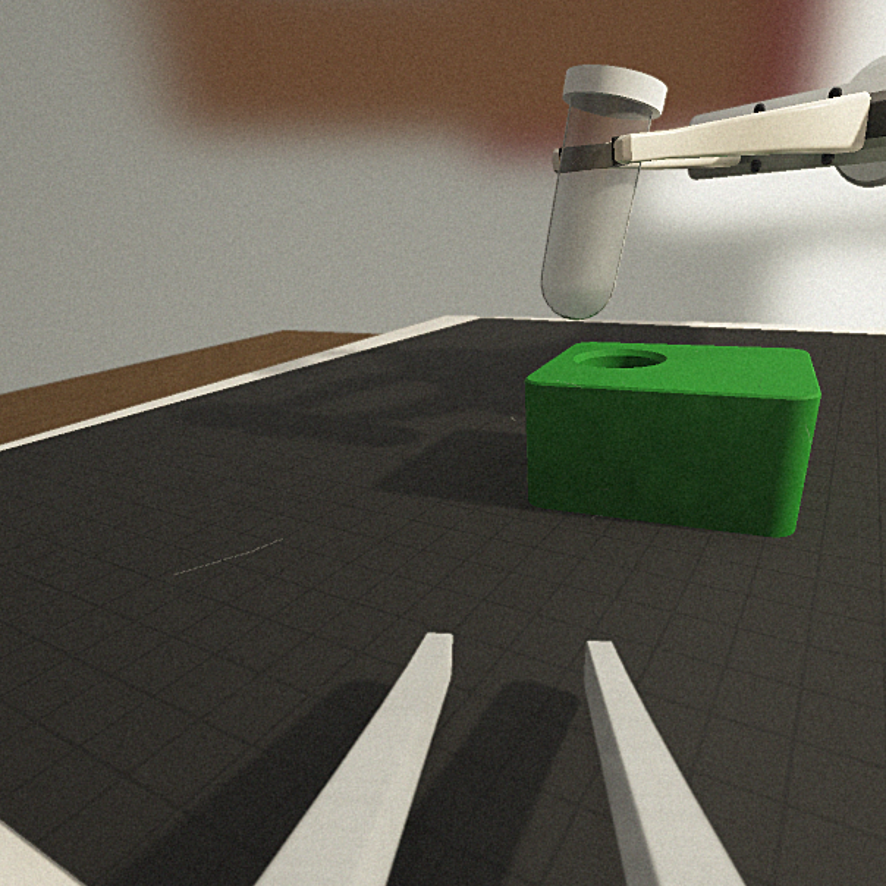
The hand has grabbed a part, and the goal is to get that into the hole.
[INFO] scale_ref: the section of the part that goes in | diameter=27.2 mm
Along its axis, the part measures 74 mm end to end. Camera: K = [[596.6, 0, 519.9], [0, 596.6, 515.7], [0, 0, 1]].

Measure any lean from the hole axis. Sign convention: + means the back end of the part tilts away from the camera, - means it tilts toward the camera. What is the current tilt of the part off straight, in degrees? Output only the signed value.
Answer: +3
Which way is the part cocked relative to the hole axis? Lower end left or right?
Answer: left
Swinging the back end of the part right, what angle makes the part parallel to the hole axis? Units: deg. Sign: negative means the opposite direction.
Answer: -11
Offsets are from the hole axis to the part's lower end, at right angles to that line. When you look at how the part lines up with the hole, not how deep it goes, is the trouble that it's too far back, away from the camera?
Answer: Yes
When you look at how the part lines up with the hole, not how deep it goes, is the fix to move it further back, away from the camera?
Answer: No
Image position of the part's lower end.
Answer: (570, 319)
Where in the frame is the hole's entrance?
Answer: (619, 358)
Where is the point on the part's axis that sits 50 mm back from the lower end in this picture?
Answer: (599, 166)
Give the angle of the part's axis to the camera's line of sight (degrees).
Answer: 85°
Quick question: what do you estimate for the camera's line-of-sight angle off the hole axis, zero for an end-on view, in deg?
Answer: 78°
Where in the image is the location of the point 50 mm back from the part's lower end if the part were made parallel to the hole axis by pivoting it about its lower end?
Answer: (570, 163)
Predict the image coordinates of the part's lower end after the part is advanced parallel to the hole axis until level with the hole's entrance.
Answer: (570, 350)
